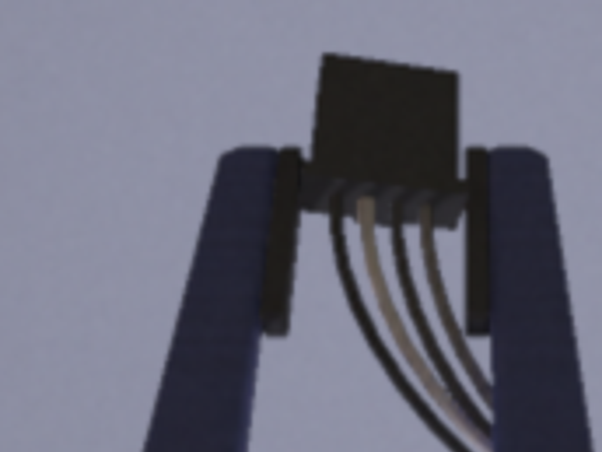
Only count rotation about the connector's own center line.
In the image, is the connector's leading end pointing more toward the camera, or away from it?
Away

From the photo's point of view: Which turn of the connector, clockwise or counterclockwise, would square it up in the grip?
Counterclockwise

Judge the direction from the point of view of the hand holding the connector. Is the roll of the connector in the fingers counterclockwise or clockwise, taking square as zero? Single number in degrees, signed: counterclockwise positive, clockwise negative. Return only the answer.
-11
